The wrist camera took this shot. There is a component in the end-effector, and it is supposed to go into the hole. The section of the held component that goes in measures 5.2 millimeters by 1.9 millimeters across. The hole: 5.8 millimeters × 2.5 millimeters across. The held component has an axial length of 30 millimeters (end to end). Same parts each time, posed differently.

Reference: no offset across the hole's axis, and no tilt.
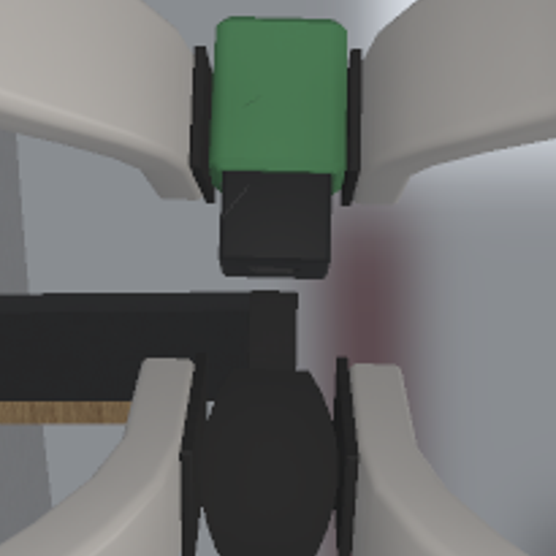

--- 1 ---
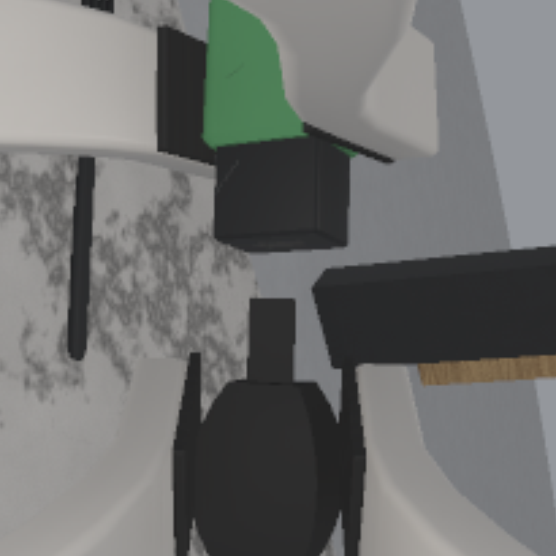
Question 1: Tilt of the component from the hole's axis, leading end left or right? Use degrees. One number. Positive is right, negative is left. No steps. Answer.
0
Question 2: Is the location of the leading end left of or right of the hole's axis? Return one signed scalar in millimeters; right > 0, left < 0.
0
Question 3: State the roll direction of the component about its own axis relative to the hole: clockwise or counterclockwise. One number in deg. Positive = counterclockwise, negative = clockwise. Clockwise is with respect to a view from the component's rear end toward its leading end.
-8
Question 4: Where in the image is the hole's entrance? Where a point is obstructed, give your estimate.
(281, 244)
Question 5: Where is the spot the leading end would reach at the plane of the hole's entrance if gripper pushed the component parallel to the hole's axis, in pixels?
(276, 252)
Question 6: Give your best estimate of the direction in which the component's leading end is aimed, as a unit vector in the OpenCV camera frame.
[0.03, -1.00, 0.02]

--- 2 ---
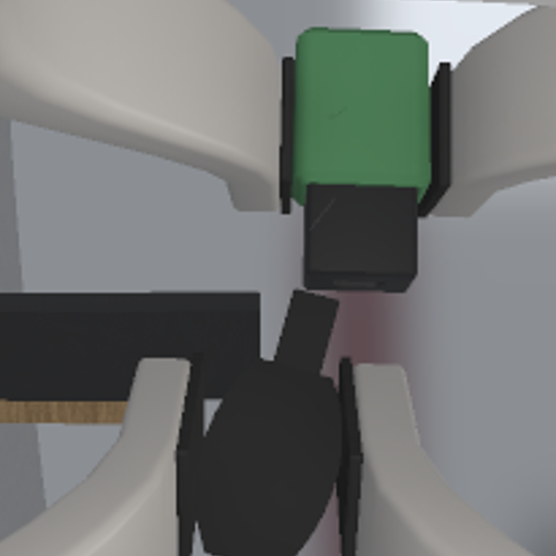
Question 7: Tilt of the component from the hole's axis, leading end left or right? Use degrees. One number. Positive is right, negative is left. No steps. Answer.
14
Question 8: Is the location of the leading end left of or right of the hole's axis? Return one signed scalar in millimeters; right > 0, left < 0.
-5
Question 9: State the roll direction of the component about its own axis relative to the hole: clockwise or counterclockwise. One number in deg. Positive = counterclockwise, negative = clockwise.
0
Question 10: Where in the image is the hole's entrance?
(358, 284)
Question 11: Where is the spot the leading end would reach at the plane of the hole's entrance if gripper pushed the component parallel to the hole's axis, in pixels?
(316, 285)
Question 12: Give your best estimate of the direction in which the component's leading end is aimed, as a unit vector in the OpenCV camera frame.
[0.27, -0.93, 0.27]

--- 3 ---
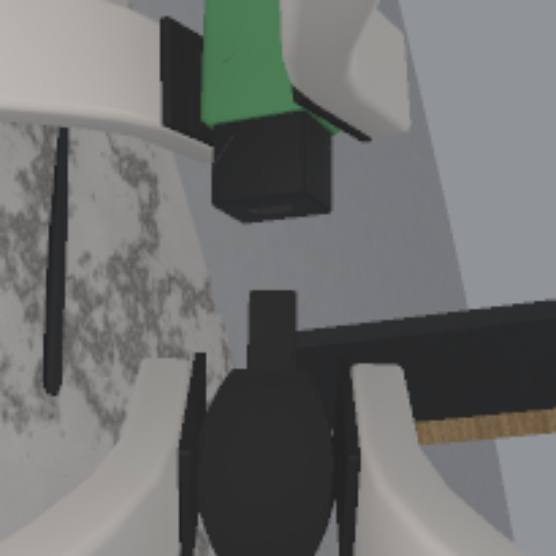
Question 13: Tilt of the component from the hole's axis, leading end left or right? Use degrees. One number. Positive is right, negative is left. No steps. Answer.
1
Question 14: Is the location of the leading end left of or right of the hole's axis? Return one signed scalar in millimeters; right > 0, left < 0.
0
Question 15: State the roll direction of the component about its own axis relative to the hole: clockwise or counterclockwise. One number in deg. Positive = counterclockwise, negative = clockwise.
-19
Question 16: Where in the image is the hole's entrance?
(272, 210)
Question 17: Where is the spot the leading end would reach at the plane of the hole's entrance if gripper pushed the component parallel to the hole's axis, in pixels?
(274, 199)
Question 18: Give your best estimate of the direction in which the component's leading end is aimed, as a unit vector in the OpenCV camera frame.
[0.02, -0.97, 0.22]

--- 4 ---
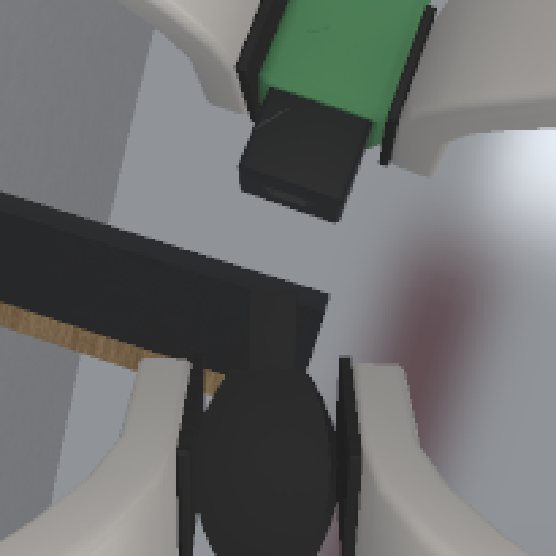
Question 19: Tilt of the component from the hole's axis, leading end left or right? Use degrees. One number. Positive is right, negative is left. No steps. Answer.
-18
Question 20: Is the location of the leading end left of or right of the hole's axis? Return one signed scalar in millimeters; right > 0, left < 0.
2
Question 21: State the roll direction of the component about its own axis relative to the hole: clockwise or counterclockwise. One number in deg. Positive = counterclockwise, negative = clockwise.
8
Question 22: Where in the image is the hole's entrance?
(288, 197)
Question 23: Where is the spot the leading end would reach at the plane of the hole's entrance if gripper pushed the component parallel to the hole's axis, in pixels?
(304, 210)
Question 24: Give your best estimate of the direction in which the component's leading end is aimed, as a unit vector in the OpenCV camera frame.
[0.02, -0.97, 0.22]

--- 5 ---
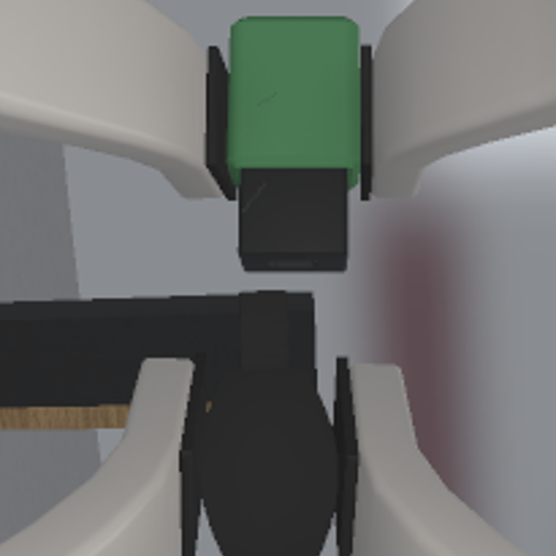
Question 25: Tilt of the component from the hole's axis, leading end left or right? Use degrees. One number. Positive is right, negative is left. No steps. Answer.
-3
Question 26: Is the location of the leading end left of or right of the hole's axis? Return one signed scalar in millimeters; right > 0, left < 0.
-3
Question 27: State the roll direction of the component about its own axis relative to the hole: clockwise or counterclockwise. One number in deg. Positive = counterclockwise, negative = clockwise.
-3
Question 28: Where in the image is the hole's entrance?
(293, 264)
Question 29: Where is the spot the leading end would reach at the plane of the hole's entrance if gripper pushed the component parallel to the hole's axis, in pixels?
(263, 260)
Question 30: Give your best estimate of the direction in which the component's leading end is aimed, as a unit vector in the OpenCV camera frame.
[-0.04, -0.97, 0.22]

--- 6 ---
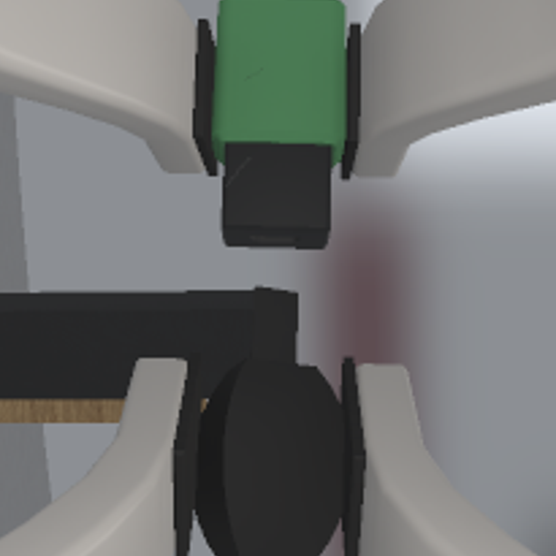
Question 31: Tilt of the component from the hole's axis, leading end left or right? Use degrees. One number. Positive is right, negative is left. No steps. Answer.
0
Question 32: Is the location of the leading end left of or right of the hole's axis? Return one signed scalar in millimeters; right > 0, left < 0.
0
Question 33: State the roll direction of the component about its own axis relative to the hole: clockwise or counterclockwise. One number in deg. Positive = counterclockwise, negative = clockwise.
-21
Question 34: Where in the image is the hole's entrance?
(275, 239)
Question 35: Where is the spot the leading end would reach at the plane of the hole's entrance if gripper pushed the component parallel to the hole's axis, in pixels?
(275, 239)
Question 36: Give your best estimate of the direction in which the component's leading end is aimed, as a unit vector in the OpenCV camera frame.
[0.02, -0.93, 0.36]

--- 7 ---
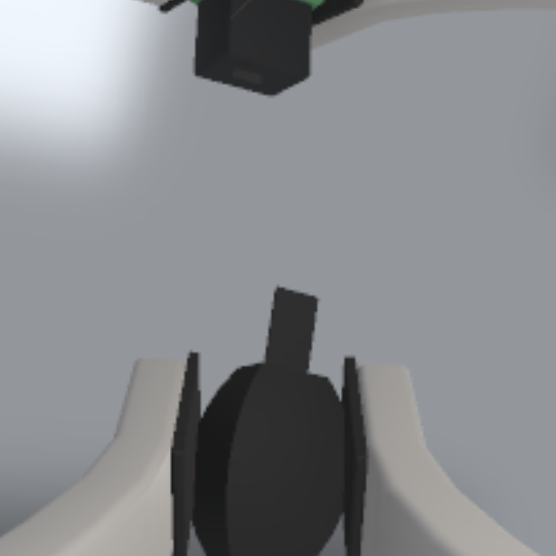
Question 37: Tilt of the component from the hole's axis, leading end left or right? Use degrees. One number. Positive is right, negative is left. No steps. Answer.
6
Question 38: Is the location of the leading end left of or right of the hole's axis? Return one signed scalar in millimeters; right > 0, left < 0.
6
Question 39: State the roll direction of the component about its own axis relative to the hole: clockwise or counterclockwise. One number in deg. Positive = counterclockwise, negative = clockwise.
7
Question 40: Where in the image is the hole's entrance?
(251, 77)
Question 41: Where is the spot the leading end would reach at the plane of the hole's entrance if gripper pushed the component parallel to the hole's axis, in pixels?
(301, 60)
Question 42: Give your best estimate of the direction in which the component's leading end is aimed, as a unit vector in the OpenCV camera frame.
[0.14, -0.95, 0.27]
